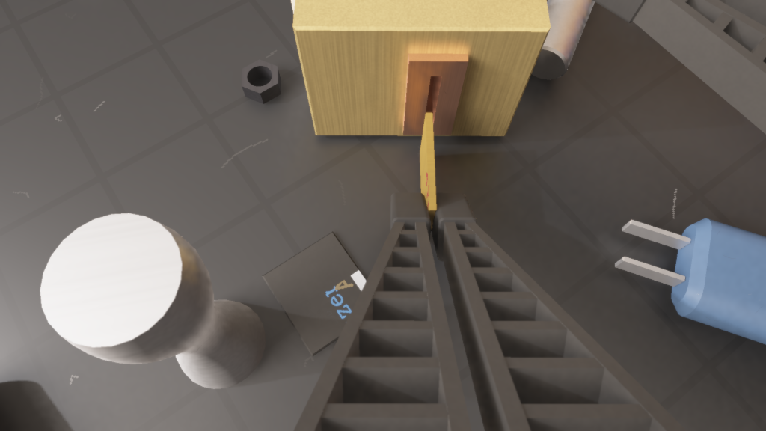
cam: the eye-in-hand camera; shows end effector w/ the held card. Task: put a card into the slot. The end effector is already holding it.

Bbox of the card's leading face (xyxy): [419, 112, 432, 151]
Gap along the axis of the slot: 3.8 mm
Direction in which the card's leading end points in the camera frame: [0.00, -0.92, 0.39]
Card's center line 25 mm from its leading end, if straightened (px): (428, 204)
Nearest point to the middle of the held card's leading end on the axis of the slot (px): (432, 112)
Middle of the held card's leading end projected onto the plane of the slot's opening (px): (425, 123)
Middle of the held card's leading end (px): (425, 133)
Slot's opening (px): (432, 102)
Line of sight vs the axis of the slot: 55°

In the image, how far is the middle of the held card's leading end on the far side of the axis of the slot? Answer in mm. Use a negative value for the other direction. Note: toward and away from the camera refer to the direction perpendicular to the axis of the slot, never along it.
11.6

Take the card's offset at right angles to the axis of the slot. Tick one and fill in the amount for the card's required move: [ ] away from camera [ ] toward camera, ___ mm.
Toward camera, 11.6 mm

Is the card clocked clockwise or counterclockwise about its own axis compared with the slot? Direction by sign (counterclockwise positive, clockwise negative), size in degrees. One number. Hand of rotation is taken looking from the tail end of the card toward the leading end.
0

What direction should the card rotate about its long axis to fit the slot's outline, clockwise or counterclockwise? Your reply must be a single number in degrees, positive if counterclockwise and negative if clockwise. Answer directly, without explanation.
0
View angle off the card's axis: 59°
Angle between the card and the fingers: 46°
